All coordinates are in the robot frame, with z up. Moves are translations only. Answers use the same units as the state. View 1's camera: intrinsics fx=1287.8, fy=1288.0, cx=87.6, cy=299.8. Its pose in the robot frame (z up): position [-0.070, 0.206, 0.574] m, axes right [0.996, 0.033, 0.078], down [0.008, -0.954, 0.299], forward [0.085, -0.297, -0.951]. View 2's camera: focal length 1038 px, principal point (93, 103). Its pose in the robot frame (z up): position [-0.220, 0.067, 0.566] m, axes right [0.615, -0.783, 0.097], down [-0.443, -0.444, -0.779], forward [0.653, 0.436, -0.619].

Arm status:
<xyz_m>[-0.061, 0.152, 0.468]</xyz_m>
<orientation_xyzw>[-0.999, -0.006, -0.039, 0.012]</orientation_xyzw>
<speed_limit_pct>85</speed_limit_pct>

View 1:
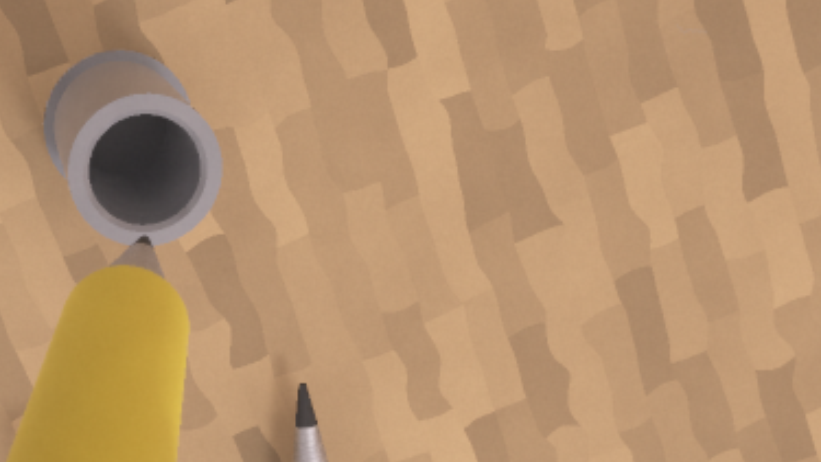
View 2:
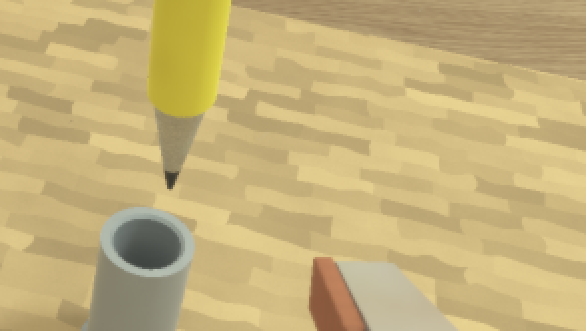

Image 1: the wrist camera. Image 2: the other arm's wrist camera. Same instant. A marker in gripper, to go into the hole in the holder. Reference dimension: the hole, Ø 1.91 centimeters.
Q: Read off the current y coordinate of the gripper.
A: 0.152 m
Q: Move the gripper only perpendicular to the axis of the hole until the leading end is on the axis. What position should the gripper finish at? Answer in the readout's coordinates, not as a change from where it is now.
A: [-0.058, 0.157, 0.468]
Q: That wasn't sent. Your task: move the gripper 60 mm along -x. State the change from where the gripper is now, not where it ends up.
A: [-0.060, 0.000, 0.000]
